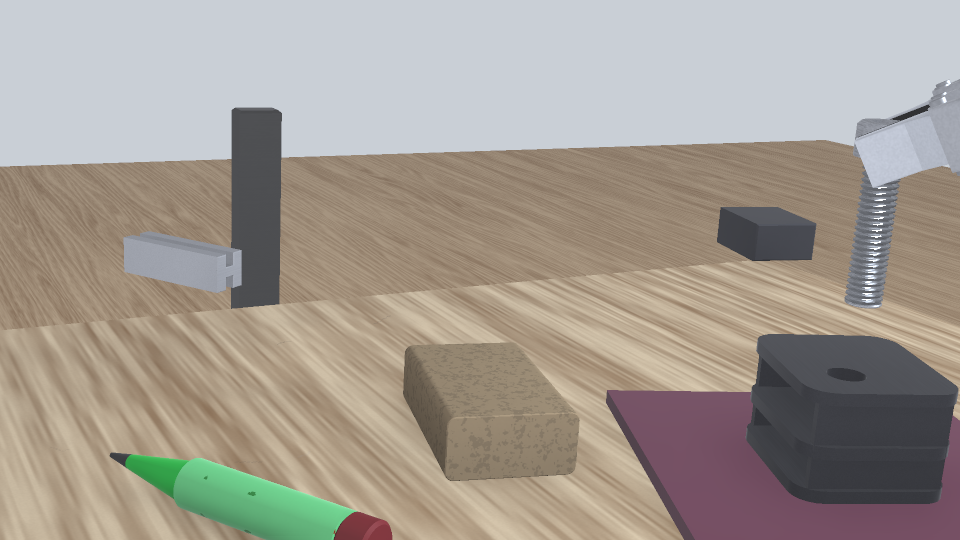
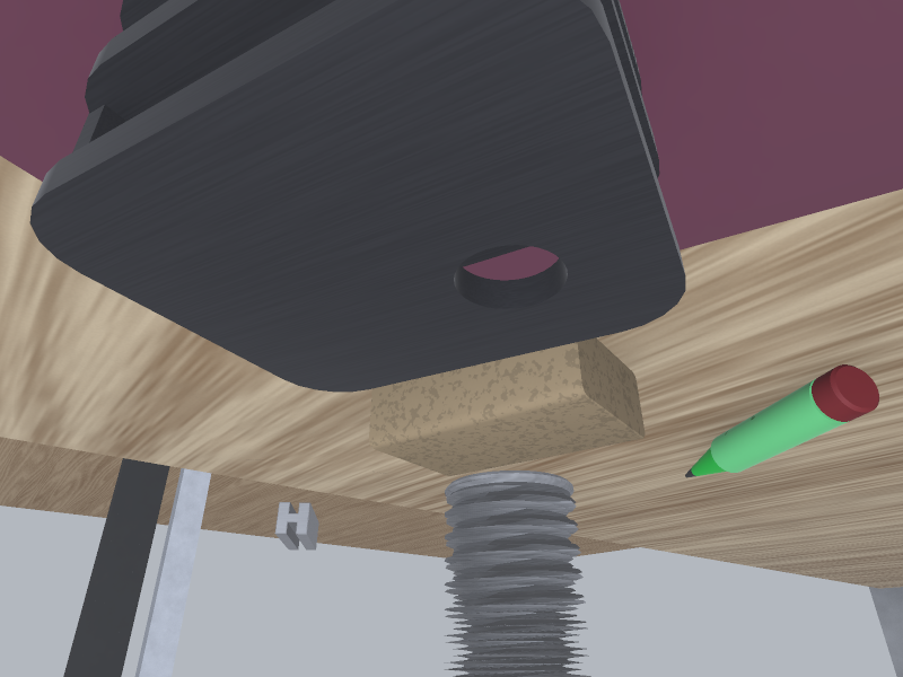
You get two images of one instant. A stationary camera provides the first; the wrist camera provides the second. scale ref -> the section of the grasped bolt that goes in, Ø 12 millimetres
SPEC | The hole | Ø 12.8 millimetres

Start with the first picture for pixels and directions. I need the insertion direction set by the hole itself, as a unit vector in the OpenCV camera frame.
[-0.06, 0.96, 0.26]
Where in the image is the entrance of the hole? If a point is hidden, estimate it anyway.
(846, 374)
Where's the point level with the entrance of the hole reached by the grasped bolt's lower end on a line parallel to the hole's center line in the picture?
(852, 374)
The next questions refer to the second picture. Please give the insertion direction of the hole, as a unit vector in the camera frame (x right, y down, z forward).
[0.00, -0.88, 0.47]
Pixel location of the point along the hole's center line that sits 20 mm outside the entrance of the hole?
(520, 451)
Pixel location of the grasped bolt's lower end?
(508, 486)
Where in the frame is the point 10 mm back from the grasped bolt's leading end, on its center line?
(514, 607)
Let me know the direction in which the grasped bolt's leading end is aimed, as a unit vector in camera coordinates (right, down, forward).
[0.00, -0.88, 0.47]
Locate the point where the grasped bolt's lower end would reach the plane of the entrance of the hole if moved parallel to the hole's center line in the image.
(498, 270)
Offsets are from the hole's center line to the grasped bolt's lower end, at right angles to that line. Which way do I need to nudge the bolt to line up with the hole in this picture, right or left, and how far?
Right, 1.2 mm
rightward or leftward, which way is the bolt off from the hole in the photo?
leftward
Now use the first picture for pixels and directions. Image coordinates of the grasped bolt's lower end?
(862, 303)
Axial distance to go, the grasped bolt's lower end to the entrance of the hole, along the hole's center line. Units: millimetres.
23.9 mm
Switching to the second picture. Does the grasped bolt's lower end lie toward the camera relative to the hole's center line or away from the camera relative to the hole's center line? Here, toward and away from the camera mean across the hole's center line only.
toward
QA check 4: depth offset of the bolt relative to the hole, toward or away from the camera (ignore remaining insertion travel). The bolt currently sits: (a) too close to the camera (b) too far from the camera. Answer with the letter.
a
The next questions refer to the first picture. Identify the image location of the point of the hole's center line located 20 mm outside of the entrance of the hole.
(854, 315)
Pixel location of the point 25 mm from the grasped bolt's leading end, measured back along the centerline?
(873, 227)
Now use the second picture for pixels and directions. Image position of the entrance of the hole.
(510, 279)
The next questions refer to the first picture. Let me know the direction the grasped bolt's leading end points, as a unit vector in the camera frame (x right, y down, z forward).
[-0.06, 0.96, 0.26]
